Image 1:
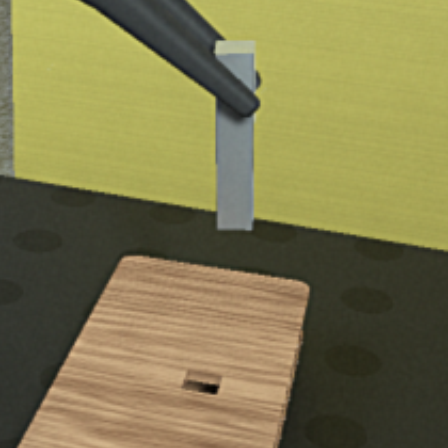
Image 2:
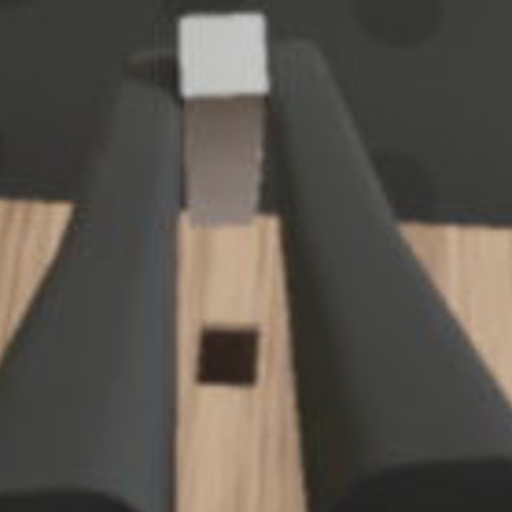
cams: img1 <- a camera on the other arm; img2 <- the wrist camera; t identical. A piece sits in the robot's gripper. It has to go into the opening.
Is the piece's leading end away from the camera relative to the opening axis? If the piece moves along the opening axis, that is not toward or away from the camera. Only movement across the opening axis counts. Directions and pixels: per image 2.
yes
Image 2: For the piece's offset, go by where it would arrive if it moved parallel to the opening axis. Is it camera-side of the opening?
No.
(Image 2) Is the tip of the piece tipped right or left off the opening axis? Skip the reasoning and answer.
left
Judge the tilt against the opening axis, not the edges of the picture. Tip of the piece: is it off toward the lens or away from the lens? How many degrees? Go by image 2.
Away from the lens, 6°
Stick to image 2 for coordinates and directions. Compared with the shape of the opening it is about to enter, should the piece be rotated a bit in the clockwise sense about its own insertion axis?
Yes
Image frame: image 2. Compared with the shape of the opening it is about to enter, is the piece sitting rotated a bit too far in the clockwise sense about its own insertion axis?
No
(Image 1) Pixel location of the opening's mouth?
(202, 382)
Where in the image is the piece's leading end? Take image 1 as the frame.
(235, 221)
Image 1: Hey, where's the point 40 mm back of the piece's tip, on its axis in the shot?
(235, 75)
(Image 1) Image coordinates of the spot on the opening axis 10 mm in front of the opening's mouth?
(204, 353)
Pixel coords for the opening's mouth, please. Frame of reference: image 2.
(227, 353)
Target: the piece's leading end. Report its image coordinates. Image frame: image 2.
(220, 193)
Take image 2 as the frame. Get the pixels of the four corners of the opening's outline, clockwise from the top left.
(199, 320), (261, 323), (256, 388), (193, 384)
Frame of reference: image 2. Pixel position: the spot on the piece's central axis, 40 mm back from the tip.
(222, 79)
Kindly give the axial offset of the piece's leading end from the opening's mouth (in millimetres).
52.7 mm
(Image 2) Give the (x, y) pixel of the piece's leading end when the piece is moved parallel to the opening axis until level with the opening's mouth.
(230, 325)
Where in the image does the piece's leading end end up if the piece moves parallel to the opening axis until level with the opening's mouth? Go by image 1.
(218, 385)
